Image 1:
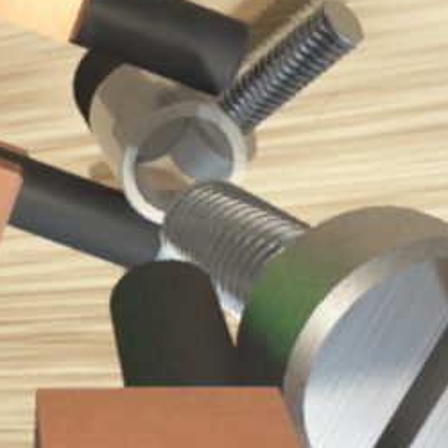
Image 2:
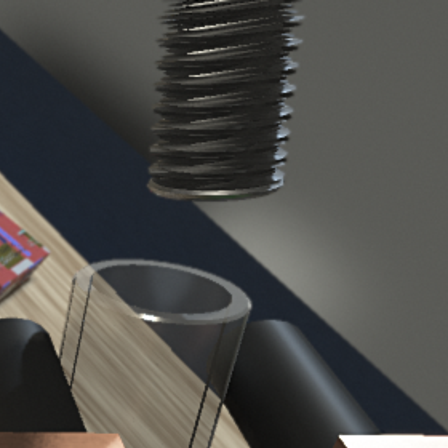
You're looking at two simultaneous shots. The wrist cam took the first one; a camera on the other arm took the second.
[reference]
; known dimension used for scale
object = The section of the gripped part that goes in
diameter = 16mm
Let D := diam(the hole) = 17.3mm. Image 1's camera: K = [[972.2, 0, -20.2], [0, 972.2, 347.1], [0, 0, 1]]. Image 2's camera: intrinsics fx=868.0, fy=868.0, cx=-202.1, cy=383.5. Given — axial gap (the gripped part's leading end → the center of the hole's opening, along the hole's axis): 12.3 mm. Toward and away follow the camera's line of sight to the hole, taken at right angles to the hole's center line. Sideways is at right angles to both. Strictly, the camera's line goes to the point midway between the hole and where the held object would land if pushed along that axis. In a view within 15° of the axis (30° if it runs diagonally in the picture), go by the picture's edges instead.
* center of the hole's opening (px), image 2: (159,287)
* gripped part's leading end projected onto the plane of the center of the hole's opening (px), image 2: (190,279)
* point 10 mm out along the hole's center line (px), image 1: (198,185)
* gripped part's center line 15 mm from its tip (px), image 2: (224,61)
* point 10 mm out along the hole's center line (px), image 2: (177,211)
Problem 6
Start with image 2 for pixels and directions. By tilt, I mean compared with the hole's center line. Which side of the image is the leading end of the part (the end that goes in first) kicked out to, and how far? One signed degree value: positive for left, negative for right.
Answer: -8°
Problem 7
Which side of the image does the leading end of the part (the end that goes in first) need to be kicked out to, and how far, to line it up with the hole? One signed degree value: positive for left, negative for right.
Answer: 8°
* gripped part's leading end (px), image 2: (213,187)
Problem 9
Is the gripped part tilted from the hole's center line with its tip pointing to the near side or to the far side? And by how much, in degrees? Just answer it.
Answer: 0°
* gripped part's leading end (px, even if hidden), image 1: (206,225)
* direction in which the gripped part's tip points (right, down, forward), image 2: [0.10, 0.91, 0.41]
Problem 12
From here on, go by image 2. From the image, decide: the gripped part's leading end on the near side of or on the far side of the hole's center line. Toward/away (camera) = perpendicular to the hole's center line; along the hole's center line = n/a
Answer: far side
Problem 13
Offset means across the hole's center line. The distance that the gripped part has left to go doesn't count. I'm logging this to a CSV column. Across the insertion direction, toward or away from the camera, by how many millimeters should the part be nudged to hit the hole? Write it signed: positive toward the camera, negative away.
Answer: 5.2
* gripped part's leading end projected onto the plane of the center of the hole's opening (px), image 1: (188,200)
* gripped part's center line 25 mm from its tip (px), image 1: (271,271)
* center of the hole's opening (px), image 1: (183,166)
